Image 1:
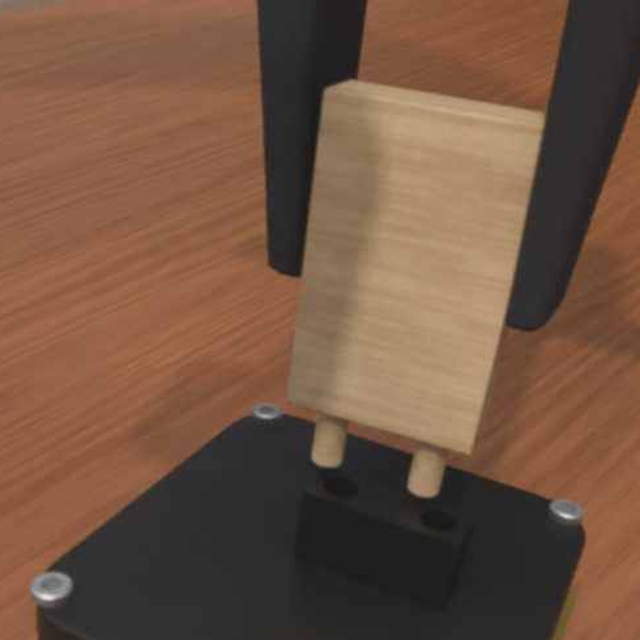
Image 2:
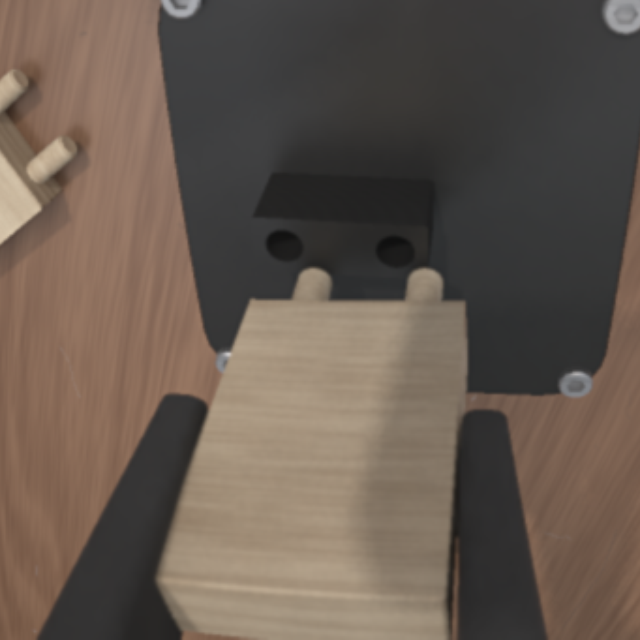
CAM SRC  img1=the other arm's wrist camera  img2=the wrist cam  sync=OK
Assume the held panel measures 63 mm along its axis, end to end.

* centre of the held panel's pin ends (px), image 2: (370, 280)

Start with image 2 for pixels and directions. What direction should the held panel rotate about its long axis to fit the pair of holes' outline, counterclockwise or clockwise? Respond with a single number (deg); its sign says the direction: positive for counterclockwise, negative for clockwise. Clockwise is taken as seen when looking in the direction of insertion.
-4

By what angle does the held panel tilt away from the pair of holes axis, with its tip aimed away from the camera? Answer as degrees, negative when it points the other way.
0

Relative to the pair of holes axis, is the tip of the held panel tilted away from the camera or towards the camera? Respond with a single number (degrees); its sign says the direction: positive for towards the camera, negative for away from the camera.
0
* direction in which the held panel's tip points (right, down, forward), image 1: [-0.10, 0.85, 0.52]
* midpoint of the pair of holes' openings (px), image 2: (339, 249)
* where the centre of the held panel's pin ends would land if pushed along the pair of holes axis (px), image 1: (372, 481)
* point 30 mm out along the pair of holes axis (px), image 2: (305, 378)
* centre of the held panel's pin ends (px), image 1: (373, 476)
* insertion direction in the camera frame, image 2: [0.03, -0.52, 0.85]
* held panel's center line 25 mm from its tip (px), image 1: (397, 346)
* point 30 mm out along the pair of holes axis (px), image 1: (420, 342)
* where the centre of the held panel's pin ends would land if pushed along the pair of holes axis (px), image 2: (371, 276)
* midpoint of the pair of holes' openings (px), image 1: (388, 503)
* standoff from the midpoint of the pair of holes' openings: 1.1 mm

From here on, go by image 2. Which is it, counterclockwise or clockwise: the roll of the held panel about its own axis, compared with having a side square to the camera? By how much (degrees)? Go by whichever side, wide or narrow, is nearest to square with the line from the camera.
15 deg counterclockwise

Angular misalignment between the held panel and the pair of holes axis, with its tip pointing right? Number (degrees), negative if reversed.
0

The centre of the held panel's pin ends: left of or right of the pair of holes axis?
right

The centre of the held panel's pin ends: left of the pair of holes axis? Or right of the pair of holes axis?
right

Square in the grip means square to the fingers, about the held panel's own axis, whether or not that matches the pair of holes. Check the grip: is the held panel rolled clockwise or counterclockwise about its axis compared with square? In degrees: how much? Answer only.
4 deg counterclockwise

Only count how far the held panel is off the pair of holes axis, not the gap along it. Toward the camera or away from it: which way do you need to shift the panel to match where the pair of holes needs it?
Toward

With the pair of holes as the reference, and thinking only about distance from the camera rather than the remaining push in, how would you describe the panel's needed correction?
Closer to the camera
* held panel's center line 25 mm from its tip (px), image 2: (347, 387)
